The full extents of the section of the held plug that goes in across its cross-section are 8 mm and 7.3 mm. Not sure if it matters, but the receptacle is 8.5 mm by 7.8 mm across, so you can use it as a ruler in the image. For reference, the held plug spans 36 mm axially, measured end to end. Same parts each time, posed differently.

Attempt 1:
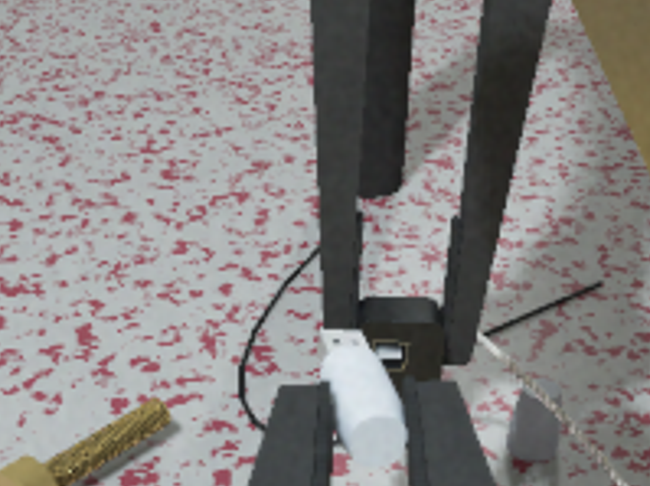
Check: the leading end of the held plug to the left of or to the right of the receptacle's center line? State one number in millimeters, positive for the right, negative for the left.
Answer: -11.3
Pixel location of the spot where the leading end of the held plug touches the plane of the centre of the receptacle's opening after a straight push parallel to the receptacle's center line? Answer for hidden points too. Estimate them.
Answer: (341, 239)
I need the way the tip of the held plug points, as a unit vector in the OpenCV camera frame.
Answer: [-0.19, -0.49, 0.85]

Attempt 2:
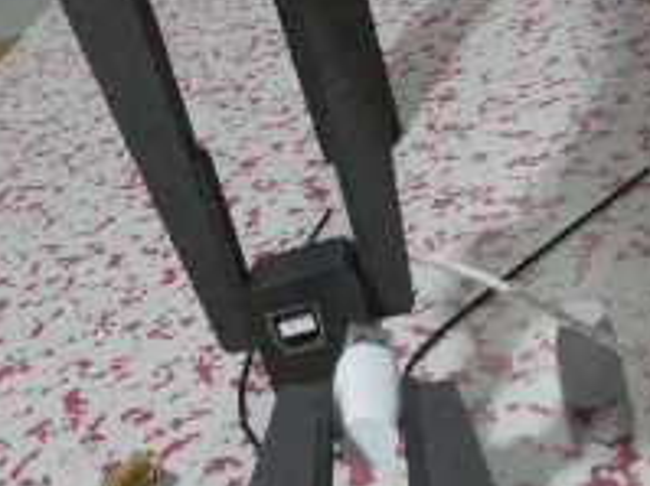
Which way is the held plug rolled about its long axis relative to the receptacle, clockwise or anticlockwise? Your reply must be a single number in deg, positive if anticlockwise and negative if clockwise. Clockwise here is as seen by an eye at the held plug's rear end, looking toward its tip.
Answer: -31
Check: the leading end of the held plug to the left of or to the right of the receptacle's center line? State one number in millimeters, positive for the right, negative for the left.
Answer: 13.1
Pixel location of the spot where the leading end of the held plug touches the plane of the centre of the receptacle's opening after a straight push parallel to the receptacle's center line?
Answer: (366, 343)
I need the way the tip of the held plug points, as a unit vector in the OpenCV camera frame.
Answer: [0.00, -0.52, 0.86]

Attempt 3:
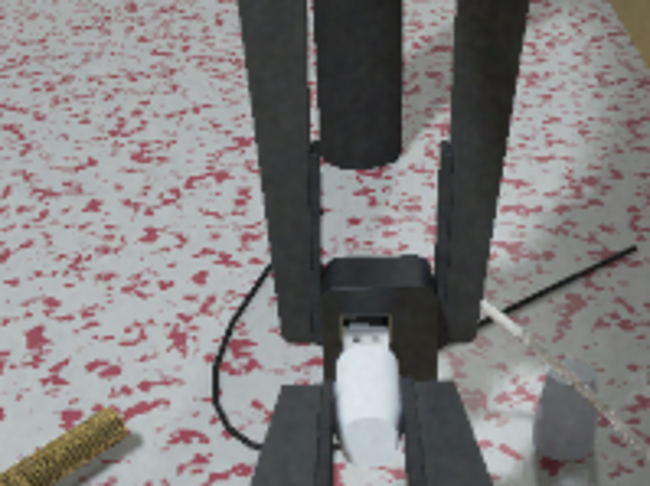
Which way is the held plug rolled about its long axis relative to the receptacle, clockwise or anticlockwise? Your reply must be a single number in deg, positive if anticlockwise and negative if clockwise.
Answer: 0
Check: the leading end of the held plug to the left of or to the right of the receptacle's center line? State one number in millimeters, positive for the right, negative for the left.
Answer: 0.0
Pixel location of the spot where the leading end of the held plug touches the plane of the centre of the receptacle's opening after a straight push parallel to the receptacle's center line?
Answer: (366, 335)
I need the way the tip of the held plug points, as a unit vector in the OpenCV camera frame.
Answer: [0.00, -0.52, 0.86]

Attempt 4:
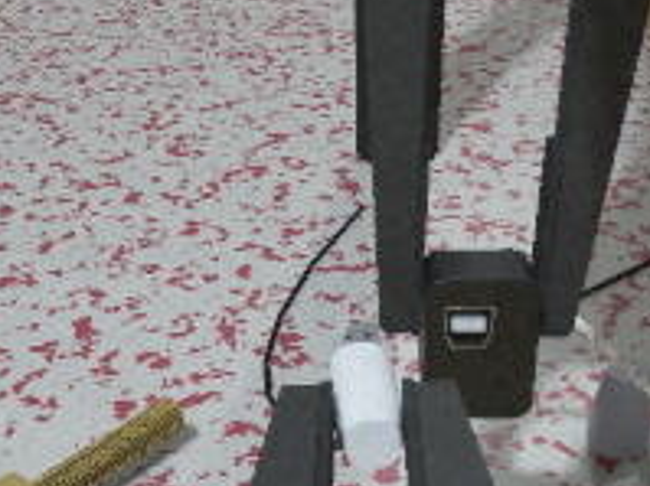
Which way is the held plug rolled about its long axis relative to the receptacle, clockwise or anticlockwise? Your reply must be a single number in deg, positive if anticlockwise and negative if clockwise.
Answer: 1
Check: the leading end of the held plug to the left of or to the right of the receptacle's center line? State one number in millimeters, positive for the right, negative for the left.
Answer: -21.6
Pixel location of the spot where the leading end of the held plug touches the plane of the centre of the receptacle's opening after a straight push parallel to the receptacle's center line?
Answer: (355, 325)
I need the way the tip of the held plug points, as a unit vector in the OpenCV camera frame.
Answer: [-0.07, -0.55, 0.83]

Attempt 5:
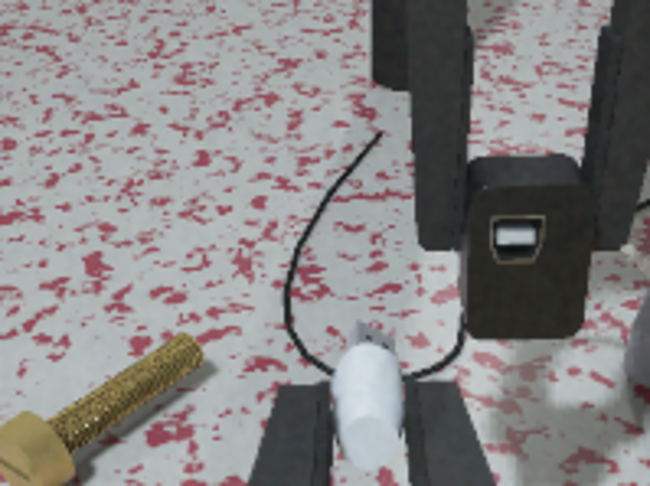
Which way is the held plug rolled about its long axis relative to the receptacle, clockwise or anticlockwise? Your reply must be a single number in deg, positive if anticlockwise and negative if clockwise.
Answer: -31
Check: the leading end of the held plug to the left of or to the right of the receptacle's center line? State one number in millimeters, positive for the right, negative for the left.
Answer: -30.1
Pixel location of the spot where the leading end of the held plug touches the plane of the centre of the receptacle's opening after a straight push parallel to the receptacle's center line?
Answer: (366, 339)
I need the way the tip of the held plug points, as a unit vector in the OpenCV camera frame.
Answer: [0.00, -0.52, 0.86]

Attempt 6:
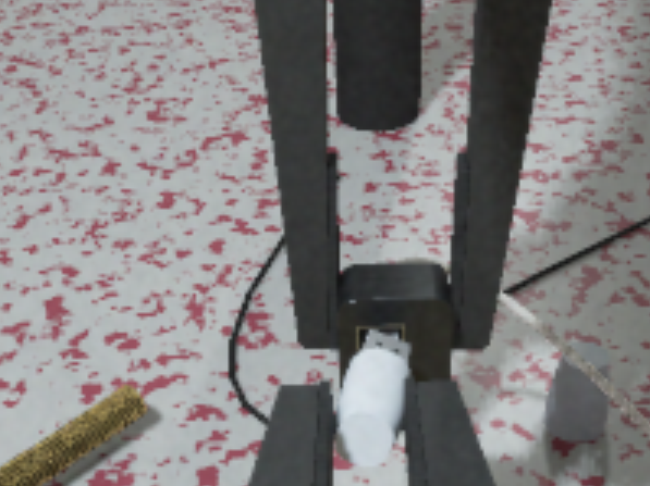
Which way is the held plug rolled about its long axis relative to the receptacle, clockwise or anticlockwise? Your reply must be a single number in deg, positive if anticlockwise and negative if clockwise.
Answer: -22
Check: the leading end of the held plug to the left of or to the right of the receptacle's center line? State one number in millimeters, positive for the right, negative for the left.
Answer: 0.4
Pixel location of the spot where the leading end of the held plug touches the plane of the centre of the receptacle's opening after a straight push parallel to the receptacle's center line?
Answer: (383, 335)
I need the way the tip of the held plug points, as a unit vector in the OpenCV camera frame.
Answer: [0.11, -0.46, 0.88]

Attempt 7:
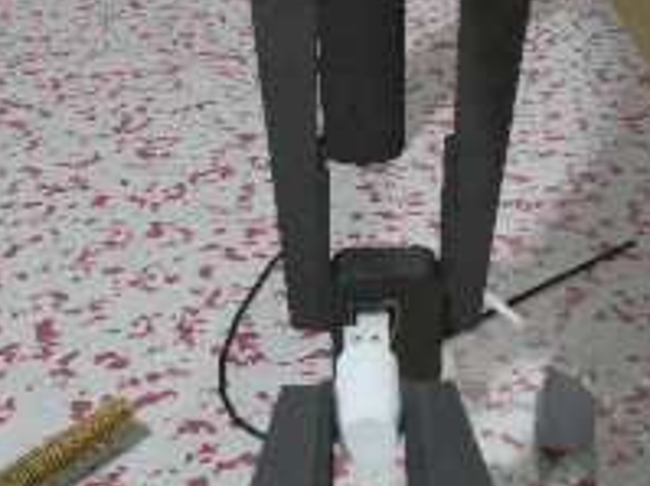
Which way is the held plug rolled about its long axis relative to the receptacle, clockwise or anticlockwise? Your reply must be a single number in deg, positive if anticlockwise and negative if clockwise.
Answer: 0
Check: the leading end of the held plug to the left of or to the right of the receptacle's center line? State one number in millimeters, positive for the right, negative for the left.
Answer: -1.4
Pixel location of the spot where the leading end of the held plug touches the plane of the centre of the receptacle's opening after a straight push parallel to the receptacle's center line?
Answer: (365, 319)
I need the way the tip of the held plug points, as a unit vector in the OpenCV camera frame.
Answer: [0.00, -0.52, 0.85]

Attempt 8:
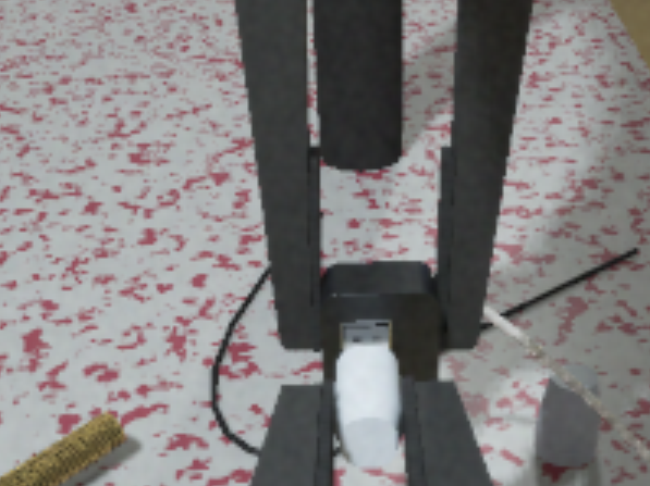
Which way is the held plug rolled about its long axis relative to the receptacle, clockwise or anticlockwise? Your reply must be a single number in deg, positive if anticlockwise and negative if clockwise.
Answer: 0
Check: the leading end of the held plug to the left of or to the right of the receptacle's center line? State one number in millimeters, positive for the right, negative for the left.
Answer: 0.0
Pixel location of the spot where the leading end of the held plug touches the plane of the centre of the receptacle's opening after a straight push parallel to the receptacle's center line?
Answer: (366, 343)
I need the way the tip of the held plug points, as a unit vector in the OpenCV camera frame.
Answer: [0.00, -0.52, 0.86]
